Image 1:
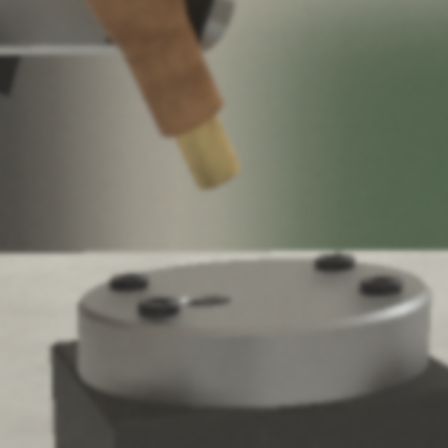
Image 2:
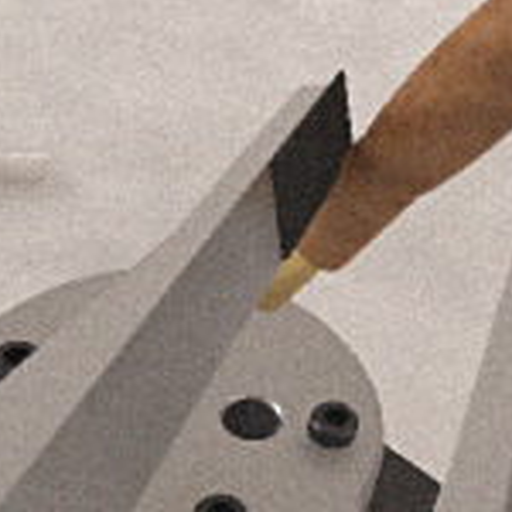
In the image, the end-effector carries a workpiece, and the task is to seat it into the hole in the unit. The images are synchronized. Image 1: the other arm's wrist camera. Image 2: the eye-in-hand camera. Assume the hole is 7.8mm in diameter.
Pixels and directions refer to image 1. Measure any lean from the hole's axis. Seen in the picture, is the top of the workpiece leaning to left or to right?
left
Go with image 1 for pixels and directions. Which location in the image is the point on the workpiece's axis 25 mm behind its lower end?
(155, 37)
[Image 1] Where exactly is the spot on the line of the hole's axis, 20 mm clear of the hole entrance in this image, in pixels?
(205, 175)
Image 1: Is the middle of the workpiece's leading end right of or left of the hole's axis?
Right
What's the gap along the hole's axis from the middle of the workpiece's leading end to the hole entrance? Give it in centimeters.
1.92 cm
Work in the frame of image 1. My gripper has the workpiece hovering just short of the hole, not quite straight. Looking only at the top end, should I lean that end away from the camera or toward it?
Away from the camera.
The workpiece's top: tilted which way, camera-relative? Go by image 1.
Toward the camera.
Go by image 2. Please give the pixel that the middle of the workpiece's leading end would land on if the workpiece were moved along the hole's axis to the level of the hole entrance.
(222, 415)
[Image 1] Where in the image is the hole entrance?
(205, 301)
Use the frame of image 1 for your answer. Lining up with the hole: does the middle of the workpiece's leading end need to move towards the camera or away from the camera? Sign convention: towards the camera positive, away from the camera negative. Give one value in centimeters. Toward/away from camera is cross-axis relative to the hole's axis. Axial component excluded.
0.33
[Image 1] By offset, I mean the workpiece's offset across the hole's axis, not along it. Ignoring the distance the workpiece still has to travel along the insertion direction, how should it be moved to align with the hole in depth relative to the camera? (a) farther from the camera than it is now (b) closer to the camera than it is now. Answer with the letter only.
b
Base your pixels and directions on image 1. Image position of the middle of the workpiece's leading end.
(219, 177)
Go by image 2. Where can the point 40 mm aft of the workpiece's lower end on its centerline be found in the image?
(469, 92)
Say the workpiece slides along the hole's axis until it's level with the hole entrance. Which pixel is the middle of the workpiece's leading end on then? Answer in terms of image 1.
(218, 296)
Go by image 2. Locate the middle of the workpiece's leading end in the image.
(260, 288)
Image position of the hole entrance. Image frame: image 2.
(252, 416)
